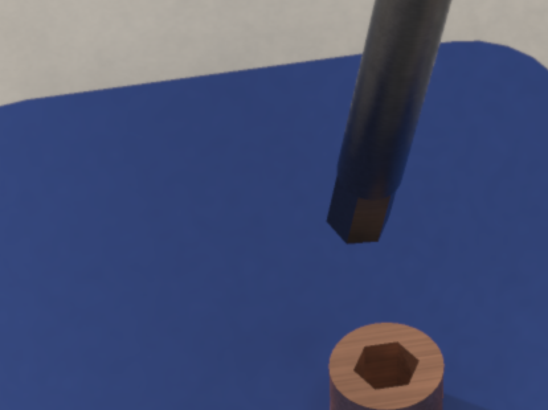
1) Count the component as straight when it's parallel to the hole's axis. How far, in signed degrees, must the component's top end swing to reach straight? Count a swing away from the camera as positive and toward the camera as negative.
+14°
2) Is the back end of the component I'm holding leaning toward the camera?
Yes.
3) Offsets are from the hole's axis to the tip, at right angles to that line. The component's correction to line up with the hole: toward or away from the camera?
Toward
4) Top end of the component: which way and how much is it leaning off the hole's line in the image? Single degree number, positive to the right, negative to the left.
8°
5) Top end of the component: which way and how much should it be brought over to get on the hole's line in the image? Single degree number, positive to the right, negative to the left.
-8°
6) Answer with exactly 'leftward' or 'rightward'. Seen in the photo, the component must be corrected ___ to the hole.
rightward
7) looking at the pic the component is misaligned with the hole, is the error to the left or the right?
to the left
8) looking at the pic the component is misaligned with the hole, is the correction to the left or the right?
to the right
